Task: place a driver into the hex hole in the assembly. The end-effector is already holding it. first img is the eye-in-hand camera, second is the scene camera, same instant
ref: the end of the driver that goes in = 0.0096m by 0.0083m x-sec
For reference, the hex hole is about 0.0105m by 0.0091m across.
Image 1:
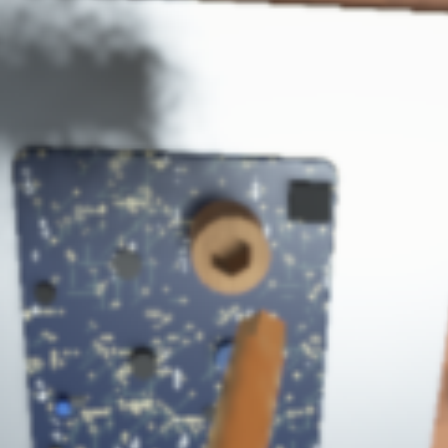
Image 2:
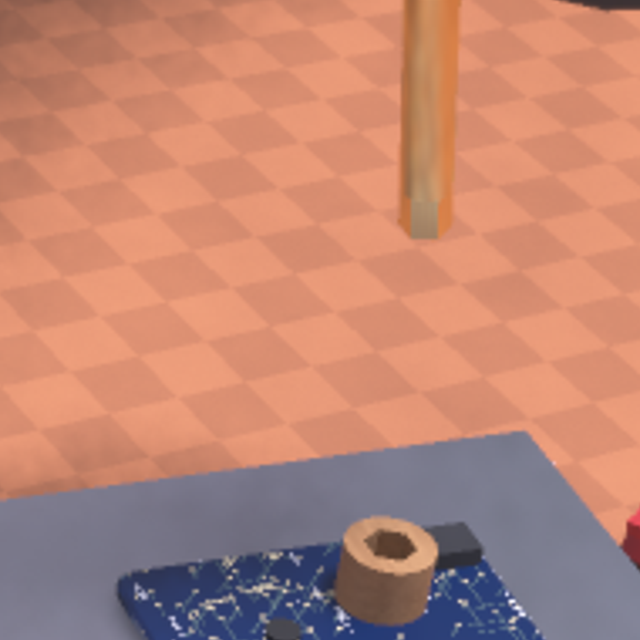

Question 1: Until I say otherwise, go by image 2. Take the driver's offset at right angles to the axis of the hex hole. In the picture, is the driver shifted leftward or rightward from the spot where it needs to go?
It's shifted leftward.

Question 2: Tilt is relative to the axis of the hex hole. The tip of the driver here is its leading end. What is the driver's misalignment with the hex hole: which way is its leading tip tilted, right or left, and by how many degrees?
Right, 7.0 degrees

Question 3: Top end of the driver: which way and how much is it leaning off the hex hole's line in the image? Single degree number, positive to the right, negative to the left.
-7.0°

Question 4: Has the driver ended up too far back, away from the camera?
Yes

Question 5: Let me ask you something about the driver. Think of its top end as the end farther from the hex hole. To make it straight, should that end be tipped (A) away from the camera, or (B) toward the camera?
A

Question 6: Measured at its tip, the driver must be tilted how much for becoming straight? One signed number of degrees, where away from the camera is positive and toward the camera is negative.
-12.0°

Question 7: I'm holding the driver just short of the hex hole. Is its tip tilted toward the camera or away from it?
Away from the camera.
